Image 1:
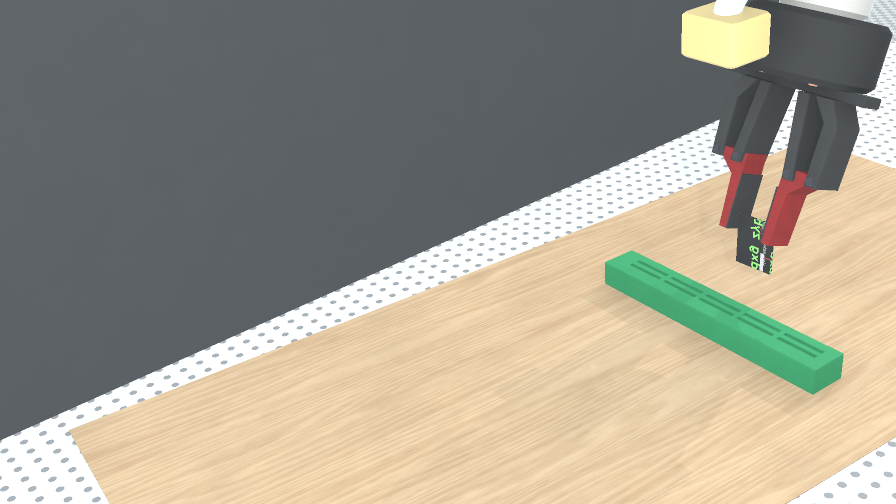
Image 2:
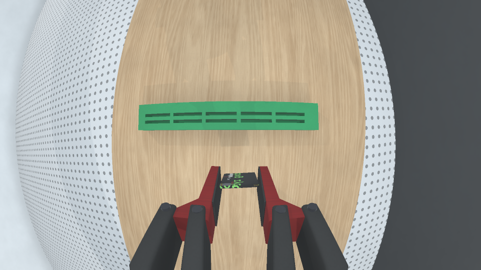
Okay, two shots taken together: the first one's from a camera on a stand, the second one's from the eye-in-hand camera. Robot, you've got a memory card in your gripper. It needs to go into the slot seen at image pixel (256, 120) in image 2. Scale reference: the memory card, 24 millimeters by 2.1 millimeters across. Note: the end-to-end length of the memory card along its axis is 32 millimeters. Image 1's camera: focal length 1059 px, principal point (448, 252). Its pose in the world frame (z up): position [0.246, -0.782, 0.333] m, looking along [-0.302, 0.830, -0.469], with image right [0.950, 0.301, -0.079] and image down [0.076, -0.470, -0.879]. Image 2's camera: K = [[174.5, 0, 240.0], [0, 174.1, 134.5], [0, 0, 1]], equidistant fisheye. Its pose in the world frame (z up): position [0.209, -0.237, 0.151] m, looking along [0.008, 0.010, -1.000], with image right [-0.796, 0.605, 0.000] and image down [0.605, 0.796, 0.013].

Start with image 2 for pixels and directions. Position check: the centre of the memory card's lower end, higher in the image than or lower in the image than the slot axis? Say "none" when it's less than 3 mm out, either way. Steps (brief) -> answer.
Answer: Leading end at (239, 174), slot at (256, 120)
Gap along the axis ≈ 1.0 mm
Pushed straight in, it lands at (239, 173)
Its miss has a component of 53.6 px toward the bottom of the picture
Scale that way ≈ 1.27 px/mm
Offset = 53.6 / 1.27 = 42.2 mm
So: lower
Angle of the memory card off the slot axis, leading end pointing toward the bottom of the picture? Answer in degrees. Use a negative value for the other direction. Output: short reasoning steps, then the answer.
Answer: Leading end at (239, 174)
30 mm back along its center line: (239, 185)
If it were straight, that would be at (239, 185)
The difference has a component of 0.0 px toward the bottom of the picture
At about 1.52 px/mm, that's 0.0 / 1.52 = 0.0 mm
Its back end leans asin(0.0 / 30) = 0° that way
So: 0
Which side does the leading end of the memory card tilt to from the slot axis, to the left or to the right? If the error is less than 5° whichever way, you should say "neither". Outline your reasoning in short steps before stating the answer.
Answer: Leading end at (239, 174)
30 mm back along its center line: (239, 185)
If it were straight, that would be at (239, 185)
The difference has a component of 0.0 px to the right
At about 1.62 px/mm, that's 0.0 / 1.62 = 0.0 mm
Its back end leans asin(0.0 / 30) = 0° that way
So: neither
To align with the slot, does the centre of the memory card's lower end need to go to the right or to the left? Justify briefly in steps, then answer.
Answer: Leading end at (239, 174), slot at (256, 120)
Gap along the axis ≈ 1.0 mm
Pushed straight in, it lands at (239, 173)
Its miss has a component of 16.9 px to the left
Scale that way ≈ 1.28 px/mm
Offset = 16.9 / 1.28 = 13.2 mm
So: right
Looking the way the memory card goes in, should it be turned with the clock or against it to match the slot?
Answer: With it
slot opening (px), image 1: (686, 285)
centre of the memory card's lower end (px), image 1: (753, 267)
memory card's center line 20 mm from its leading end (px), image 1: (755, 237)
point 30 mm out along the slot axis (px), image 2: (260, 117)
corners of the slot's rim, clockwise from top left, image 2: (240, 119), (271, 119), (271, 122), (240, 122)
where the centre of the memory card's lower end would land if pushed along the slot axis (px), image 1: (753, 268)
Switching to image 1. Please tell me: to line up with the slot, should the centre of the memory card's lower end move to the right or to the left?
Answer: left
